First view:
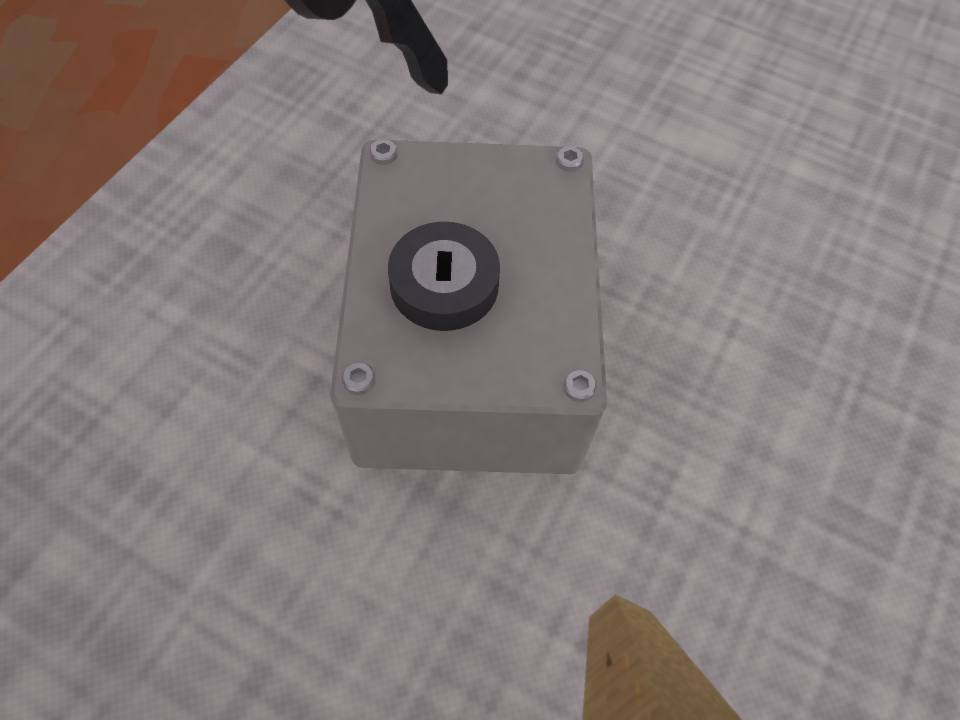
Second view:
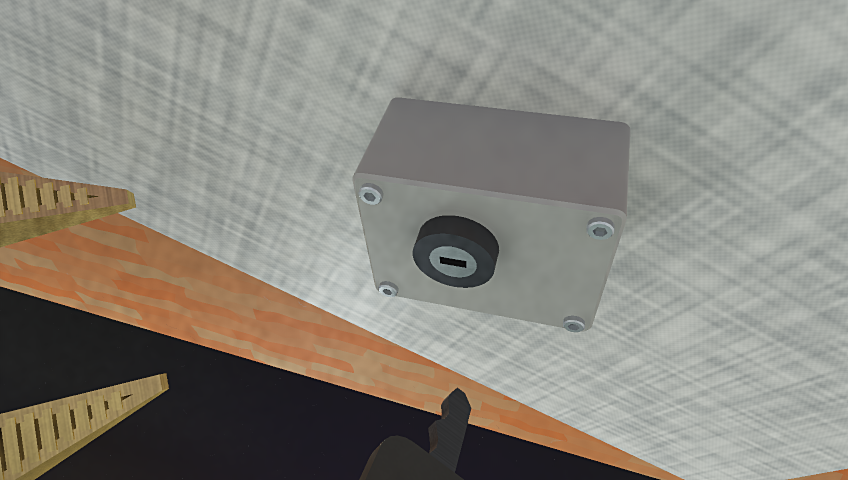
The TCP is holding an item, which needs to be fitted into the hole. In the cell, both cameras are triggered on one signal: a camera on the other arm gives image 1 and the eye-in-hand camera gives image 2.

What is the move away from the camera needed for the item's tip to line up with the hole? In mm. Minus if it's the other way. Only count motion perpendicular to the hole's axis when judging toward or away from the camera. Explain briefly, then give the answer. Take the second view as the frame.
The second view: tip at (457, 393), hole at (453, 262)
The first view: tip at (438, 88), hole at (444, 266)
Let g be the gap along the axis, d the offset away from the second view's camera, and s the offset to the right in the second view
s ≈ 9.4 mm
In the second view it looks 28.0 mm out along the axis: 0.8 g + 0.6 d - 0.02 s = 28.0
In the first view it looks -0.2 mm across the axis (right is positive): 0.98 d + 0.22 s = -0.2
Solving: g = 37.0 mm, d = -2.3 mm
=> 2.3

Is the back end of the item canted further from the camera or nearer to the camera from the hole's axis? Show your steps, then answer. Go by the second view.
If it were straight, the item would be seen about 66° from end-on
It's seen about 39° from end-on
Its back end leans 66 - 39 = 27° nearer to the camera, so its tip points further from the camera
=> Nearer

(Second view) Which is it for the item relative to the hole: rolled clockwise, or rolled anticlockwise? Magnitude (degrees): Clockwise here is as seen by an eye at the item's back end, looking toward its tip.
Clockwise, 31 degrees

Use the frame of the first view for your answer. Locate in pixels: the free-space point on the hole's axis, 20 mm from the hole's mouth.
(442, 201)

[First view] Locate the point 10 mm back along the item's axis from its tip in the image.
(408, 42)

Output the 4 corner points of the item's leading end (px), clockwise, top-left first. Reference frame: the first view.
(436, 83), (448, 84), (441, 94), (429, 93)

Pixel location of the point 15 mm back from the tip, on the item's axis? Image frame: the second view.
(443, 440)

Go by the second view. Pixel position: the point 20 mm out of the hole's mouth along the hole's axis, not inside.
(434, 324)

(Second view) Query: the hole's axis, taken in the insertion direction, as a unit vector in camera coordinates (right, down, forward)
[0.26, -0.74, 0.62]

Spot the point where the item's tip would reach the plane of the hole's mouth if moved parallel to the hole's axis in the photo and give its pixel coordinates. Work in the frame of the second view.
(488, 266)

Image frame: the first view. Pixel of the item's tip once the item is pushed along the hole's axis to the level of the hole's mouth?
(442, 228)
